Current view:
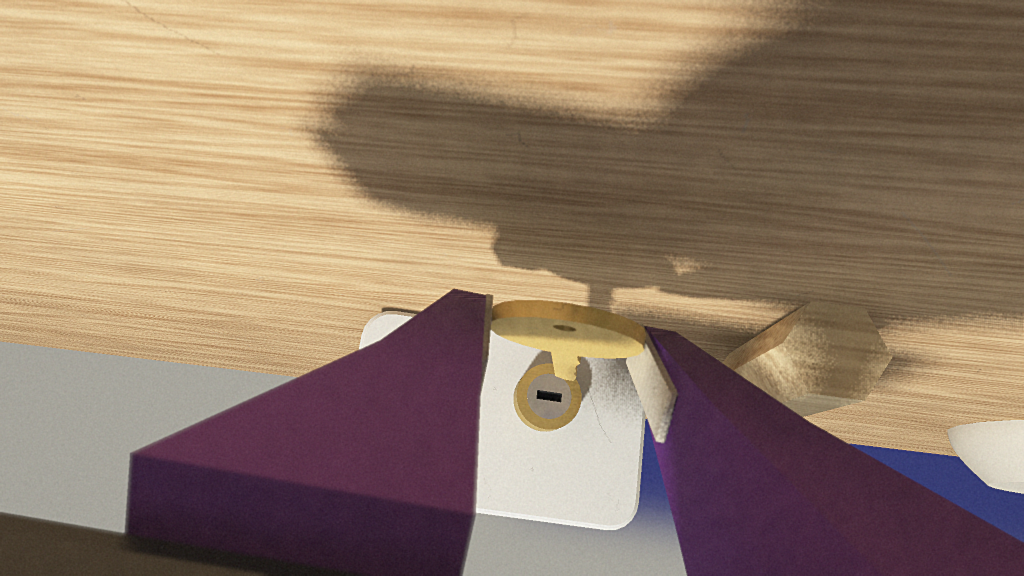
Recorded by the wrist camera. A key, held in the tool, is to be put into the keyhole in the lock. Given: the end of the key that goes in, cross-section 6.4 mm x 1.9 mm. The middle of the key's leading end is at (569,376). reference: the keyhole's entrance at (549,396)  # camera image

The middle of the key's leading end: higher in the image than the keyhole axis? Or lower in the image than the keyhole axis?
Higher
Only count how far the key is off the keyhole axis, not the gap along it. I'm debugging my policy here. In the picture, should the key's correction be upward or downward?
Downward
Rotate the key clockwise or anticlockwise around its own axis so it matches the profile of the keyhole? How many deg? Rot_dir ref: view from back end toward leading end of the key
Anticlockwise, 2°
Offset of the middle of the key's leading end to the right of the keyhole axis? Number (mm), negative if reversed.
+0.1
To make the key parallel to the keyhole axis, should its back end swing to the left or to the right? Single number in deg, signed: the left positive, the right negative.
-11
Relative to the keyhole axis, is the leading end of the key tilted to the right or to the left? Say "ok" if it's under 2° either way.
Right
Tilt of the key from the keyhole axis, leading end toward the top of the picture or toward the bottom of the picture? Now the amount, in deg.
Down, 2°
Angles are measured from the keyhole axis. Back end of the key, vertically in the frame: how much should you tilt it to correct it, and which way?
2°, down
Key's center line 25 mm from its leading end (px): (568,355)
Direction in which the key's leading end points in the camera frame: [0.08, 0.30, 0.95]
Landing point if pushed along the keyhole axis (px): (549,391)
